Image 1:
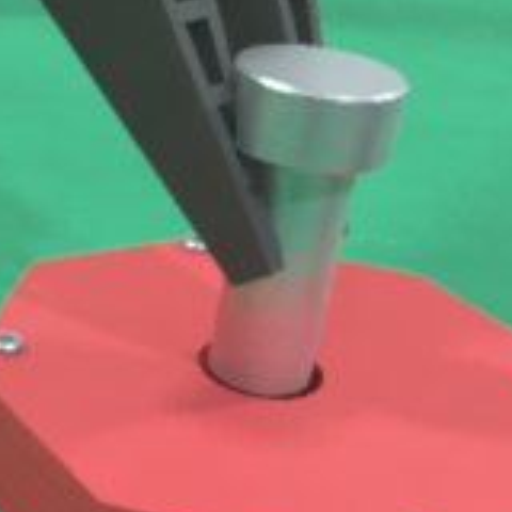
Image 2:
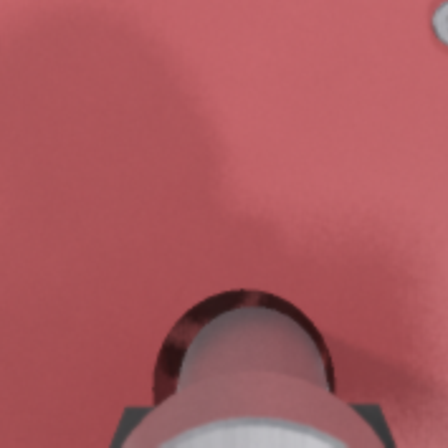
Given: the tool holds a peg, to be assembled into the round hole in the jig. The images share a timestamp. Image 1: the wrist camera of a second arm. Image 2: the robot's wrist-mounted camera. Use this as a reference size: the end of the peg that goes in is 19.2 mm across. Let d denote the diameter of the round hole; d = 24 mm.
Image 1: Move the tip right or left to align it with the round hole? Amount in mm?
0 mm
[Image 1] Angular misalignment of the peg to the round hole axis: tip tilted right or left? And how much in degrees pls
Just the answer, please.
0°
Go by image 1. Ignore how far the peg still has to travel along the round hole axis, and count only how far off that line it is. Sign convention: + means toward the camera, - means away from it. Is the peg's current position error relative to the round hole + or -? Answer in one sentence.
The error is +.
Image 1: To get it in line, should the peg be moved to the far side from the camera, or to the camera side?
To the far side from the camera, 1 mm.
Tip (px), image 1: (258, 368)
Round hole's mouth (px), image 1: (260, 367)
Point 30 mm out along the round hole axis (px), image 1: (291, 220)
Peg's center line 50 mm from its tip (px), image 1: (312, 113)
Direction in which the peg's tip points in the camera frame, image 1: [-0.10, 0.86, 0.51]
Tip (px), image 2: (252, 384)
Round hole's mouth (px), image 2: (244, 386)
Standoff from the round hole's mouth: 0 mm
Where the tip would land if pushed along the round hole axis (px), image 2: (252, 384)
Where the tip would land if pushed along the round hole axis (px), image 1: (258, 369)
